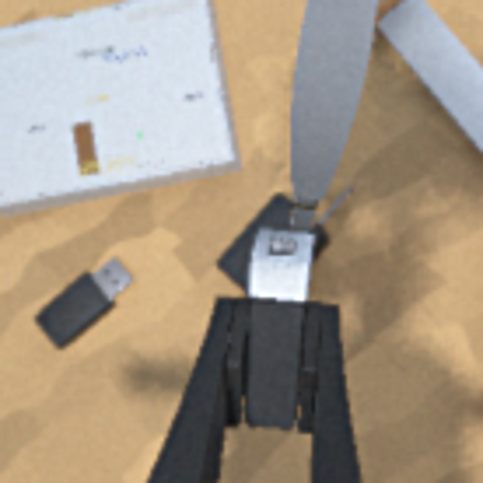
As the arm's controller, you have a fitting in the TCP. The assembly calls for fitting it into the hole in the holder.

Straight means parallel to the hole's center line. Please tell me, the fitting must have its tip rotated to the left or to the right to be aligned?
To the right.

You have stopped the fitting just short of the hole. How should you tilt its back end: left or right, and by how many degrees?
Left, 6°

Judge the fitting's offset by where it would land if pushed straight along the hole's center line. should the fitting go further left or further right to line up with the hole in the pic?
further left

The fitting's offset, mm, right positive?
2.8 mm

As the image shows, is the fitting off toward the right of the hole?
Yes

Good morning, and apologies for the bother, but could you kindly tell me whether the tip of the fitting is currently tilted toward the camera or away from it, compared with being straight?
Toward

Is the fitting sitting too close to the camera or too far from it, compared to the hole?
Too close

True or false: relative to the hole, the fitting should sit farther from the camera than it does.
True

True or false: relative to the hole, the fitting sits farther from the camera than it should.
False
